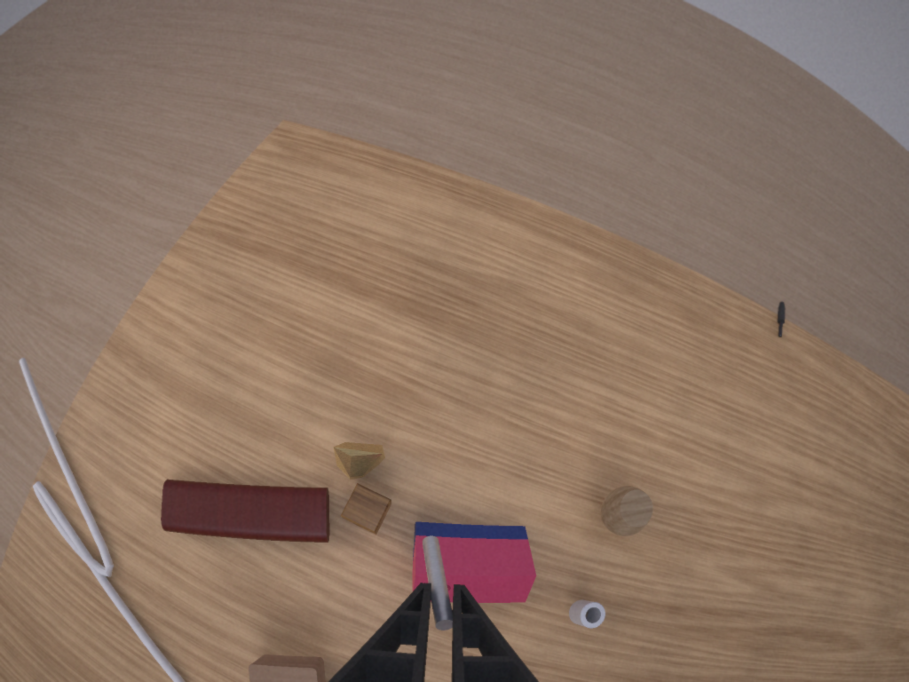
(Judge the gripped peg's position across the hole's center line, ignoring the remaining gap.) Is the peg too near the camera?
Yes

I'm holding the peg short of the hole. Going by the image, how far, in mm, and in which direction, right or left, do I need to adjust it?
5.4 mm, right

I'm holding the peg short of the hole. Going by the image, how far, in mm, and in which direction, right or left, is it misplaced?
5.4 mm, left

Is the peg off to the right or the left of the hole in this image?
The left

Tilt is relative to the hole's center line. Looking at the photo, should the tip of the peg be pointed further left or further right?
It should be pointed further right.

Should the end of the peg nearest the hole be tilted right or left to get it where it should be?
right

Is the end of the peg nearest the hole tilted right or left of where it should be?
left

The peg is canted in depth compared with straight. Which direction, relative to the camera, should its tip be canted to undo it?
Toward the camera
